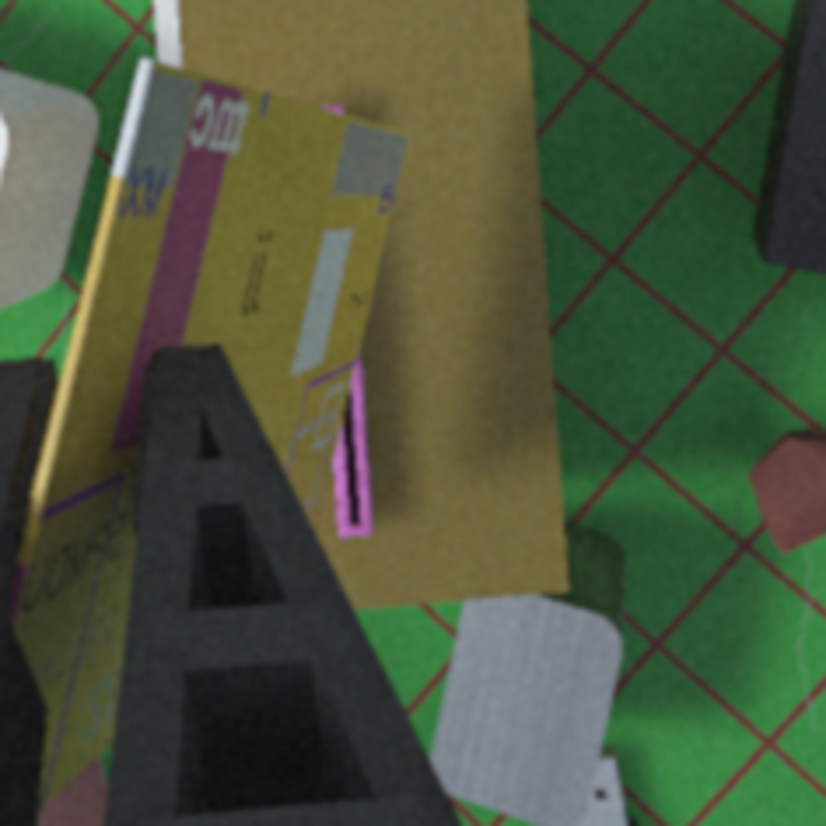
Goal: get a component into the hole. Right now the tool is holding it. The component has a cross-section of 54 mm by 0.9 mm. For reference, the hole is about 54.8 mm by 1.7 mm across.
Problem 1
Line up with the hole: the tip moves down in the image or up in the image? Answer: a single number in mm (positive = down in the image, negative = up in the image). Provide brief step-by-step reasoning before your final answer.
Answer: Tip at (358, 338), hole at (341, 321)
Gap along the axis ≈ 8.5 mm
Pushed straight in, it lands at (356, 324)
Its miss has a component of 2.8 px down in the image
Scale that way ≈ 7.49 px/mm
Offset = 2.8 / 7.49 = 0.4 mm
So: -0.4

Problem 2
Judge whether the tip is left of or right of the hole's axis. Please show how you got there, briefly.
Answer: Tip at (358, 338), hole at (341, 321)
Gap along the axis ≈ 8.5 mm
Pushed straight in, it lands at (356, 324)
Its miss has a component of 14.6 px right
Scale that way ≈ 7.45 px/mm
Offset = 14.6 / 7.45 = 2.0 mm
So: Right

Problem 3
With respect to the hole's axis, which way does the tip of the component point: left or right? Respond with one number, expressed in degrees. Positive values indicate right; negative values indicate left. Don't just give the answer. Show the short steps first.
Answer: Tip at (358, 338)
50 mm back along its center line: (229, 391)
If it were straight, that would be at (383, 463)
The difference has a component of 153.7 px left
At about 11.11 px/mm, that's 153.7 / 11.11 = 13.8 mm
Its back end leans asin(13.8 / 50) = 16° that way, so its tip points right
So: 16

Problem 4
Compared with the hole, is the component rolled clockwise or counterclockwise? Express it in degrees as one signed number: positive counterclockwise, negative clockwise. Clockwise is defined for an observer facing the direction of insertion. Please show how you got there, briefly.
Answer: Across its tip, its midline runs from (312, 539) to (404, 142)
Matched to the hole, that would run from (370, 548) to (347, 137)
So it's rolled about 17° clockwise
So: -17

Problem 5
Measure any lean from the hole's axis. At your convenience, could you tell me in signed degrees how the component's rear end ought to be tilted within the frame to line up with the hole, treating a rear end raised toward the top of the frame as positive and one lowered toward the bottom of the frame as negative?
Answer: -7°

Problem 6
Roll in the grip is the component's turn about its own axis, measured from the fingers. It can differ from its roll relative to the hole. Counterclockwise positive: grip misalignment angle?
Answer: -18°
